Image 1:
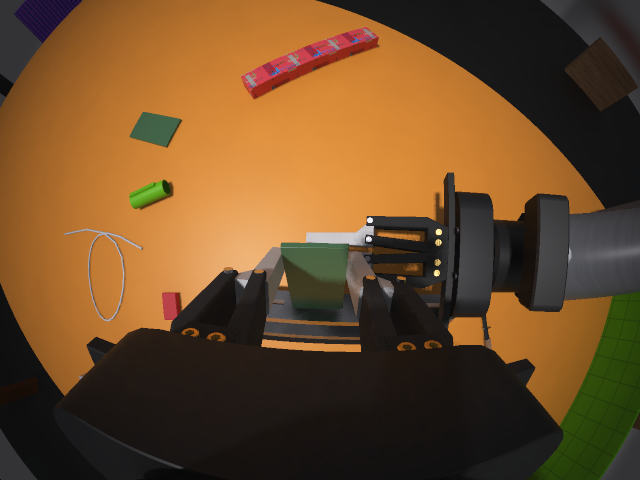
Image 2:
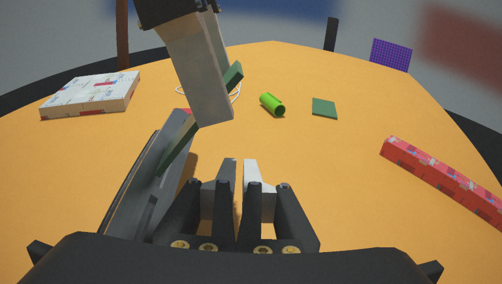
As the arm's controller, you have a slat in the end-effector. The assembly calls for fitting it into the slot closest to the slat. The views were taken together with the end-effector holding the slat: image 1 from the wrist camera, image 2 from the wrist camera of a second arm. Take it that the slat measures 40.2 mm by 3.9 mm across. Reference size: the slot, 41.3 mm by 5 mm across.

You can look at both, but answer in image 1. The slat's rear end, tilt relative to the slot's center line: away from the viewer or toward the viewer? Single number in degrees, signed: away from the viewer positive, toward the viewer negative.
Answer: -2

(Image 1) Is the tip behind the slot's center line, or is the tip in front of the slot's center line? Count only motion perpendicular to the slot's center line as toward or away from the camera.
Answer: In front

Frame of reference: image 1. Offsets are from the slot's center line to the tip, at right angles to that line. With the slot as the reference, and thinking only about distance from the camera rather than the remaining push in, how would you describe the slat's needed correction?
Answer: Further from the camera

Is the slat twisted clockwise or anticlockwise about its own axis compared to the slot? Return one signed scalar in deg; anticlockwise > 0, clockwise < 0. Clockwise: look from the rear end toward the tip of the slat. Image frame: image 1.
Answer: 0

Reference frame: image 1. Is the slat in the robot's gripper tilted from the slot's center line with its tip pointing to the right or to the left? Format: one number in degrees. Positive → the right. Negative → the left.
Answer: +3

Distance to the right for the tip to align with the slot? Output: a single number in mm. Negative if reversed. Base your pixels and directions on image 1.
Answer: +1
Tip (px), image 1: (317, 306)
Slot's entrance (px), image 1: (318, 304)
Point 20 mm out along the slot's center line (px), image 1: (319, 291)
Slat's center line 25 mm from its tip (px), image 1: (316, 291)
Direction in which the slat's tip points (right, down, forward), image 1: [-0.01, 0.70, 0.71]
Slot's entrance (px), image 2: (166, 166)
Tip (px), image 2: (164, 158)
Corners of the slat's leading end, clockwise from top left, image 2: (168, 142), (173, 145), (159, 178), (154, 174)
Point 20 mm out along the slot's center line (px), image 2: (183, 147)
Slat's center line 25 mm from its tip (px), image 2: (185, 132)
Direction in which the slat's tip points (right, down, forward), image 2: [-0.66, 0.68, 0.31]
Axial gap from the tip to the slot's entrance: 4 mm
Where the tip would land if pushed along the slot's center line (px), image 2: (161, 161)
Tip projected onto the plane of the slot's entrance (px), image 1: (317, 308)

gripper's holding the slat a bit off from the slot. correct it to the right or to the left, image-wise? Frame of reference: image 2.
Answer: to the right

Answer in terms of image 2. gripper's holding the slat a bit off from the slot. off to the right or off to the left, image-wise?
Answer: to the left
